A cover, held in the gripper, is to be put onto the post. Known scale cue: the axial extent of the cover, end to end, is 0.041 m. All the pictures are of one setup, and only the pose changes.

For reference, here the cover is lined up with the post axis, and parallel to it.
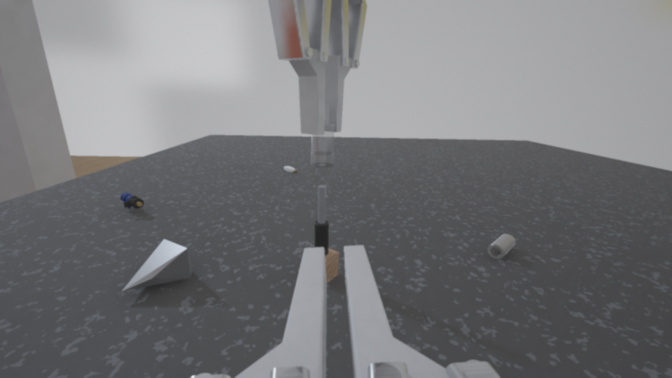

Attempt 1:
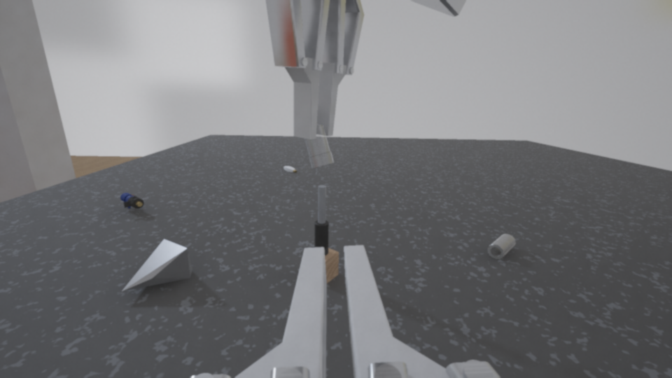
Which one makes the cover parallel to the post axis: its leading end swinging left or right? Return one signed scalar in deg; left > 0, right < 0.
16
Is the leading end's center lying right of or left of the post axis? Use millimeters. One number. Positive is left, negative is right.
-1
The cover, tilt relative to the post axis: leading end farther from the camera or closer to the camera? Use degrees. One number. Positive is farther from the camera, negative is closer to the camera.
-14
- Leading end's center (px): (323, 166)
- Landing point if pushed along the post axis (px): (322, 185)

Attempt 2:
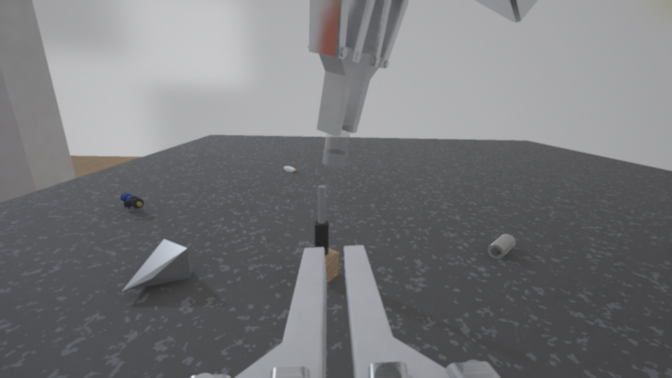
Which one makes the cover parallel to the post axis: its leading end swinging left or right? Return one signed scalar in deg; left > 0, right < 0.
-6
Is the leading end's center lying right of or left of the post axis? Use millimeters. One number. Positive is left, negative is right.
-8
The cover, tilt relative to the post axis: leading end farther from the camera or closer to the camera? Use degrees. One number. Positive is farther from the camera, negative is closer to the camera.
4
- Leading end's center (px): (334, 163)
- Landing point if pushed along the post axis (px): (333, 188)

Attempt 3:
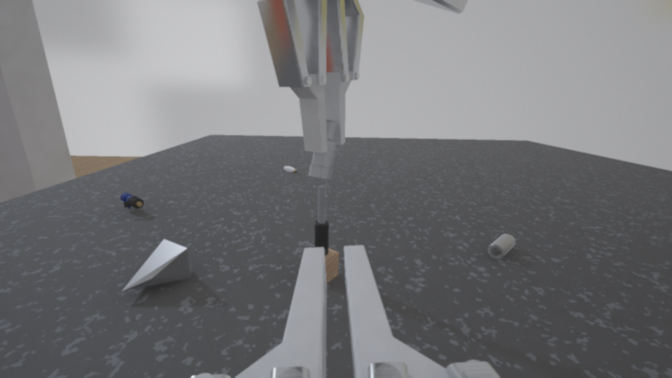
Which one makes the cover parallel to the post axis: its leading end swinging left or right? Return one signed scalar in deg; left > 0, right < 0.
-10
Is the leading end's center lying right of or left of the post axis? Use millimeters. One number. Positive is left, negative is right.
2
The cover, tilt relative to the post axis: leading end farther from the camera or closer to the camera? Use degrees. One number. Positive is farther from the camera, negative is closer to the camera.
-16
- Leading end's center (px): (319, 178)
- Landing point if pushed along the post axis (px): (319, 186)

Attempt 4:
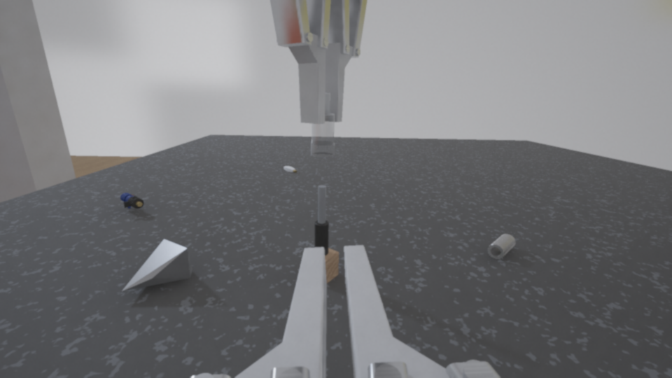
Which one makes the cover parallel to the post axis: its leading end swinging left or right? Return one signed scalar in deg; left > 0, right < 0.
-1
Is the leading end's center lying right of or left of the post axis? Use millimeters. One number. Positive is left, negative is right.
0
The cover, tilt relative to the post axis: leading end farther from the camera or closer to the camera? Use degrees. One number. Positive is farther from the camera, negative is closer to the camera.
4
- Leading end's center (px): (322, 154)
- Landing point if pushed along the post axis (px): (322, 186)

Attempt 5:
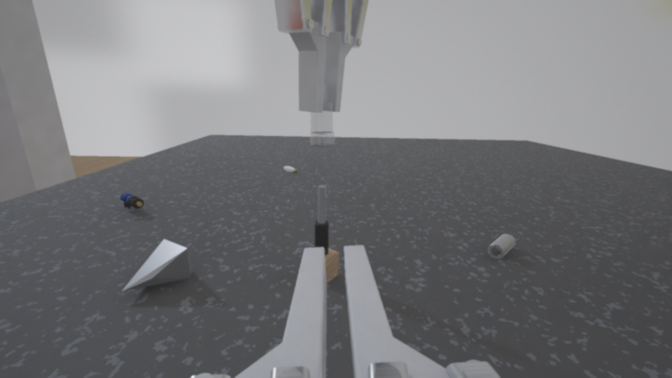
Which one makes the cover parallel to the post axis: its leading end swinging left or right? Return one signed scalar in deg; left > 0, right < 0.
3
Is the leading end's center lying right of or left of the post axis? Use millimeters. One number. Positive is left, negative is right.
0
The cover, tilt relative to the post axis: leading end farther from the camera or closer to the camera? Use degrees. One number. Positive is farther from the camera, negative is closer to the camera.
-2
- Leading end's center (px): (322, 144)
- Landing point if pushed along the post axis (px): (322, 186)

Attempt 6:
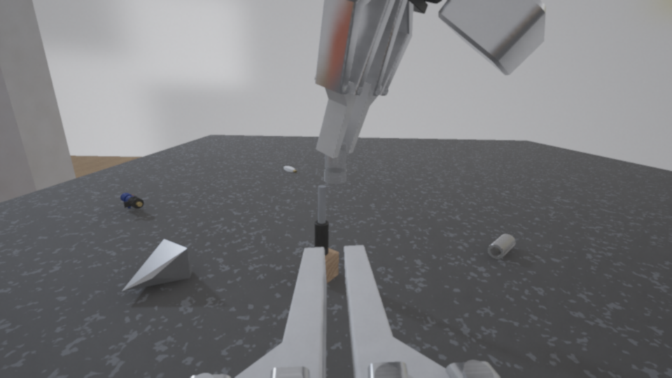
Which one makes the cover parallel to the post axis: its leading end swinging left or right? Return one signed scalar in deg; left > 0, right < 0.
0
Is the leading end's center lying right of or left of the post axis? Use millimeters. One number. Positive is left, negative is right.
-9
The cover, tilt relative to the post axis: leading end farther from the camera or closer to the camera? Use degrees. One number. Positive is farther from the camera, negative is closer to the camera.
0
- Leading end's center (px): (335, 181)
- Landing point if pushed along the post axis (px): (335, 184)

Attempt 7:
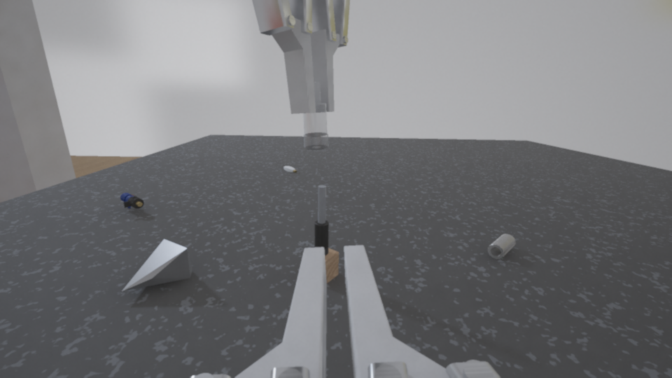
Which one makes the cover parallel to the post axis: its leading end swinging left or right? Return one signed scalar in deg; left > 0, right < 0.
3
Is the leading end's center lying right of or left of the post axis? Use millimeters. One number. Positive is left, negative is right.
4
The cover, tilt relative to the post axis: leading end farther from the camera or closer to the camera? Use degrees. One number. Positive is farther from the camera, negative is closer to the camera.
3
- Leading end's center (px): (316, 147)
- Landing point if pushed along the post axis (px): (316, 188)
